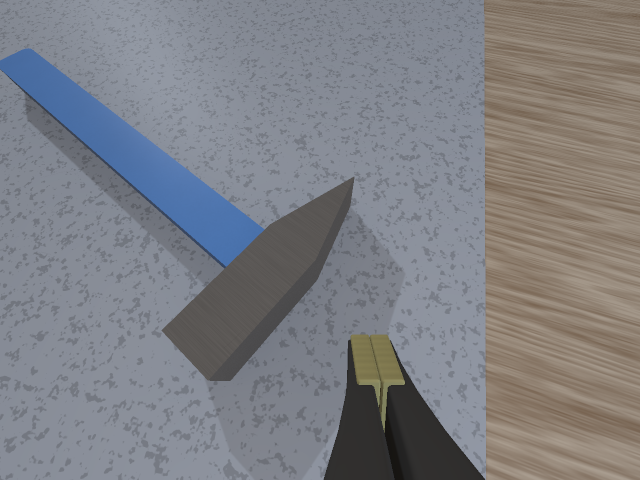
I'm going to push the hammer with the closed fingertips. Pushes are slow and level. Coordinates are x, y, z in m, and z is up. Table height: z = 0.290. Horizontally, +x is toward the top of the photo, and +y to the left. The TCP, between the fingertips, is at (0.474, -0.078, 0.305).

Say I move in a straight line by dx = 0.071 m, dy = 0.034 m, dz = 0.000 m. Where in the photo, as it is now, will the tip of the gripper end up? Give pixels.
(282, 191)

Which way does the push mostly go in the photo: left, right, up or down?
up

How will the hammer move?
It slides, and turns counterclockwise by about 35° (seen from above).

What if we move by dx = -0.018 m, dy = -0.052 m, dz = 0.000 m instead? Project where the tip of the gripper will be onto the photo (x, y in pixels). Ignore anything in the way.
(536, 422)

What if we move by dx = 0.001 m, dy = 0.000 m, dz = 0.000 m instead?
(368, 357)
